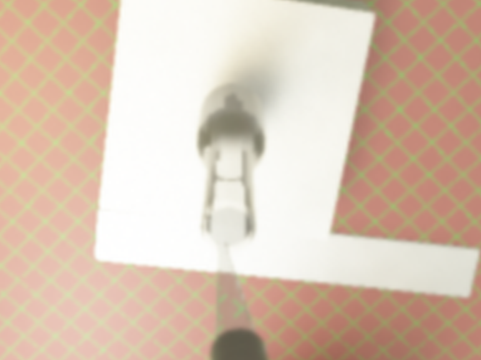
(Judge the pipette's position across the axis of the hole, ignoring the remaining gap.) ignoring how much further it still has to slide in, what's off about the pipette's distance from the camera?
it's too far

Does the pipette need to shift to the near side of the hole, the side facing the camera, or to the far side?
near

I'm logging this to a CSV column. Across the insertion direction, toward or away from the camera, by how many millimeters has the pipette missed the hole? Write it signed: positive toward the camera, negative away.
-2.6

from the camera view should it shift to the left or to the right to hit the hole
to the right

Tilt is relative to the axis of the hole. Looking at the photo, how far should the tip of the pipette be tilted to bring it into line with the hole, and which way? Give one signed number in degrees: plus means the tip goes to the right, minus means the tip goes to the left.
5°

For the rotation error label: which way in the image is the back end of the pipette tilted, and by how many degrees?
Right, 5°
